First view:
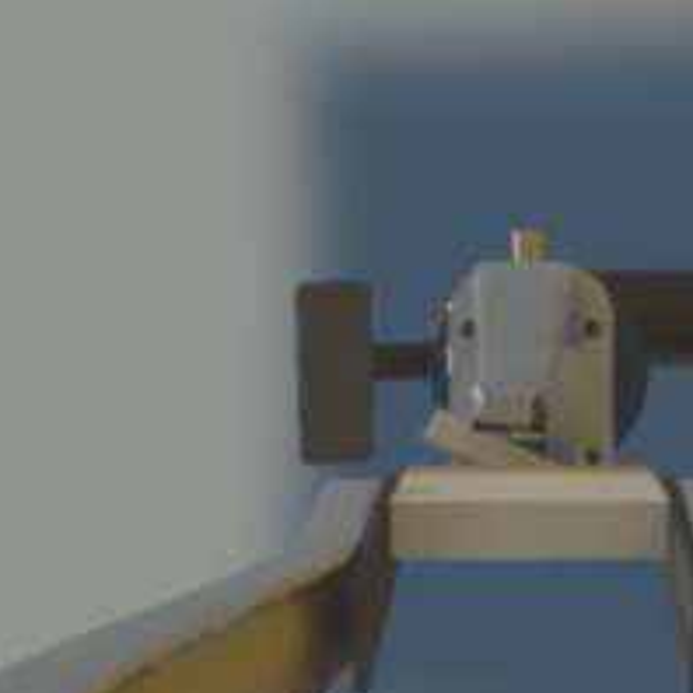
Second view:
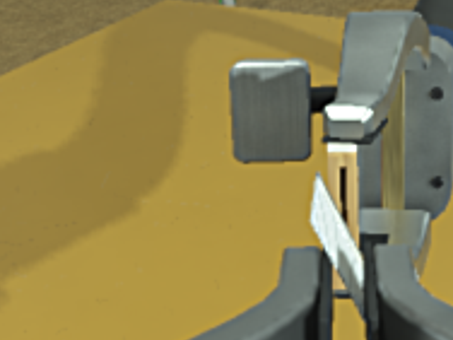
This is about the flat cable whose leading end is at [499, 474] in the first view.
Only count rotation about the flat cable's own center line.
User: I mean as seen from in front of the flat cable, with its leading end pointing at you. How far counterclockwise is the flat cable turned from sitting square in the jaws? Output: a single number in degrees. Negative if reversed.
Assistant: -25
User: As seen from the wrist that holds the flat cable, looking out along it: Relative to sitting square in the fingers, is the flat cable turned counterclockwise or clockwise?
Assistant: counterclockwise
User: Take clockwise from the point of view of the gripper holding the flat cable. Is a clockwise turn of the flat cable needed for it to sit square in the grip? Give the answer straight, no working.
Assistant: yes
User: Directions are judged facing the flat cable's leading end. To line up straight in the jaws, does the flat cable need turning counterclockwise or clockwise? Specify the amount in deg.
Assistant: counterclockwise, 25°
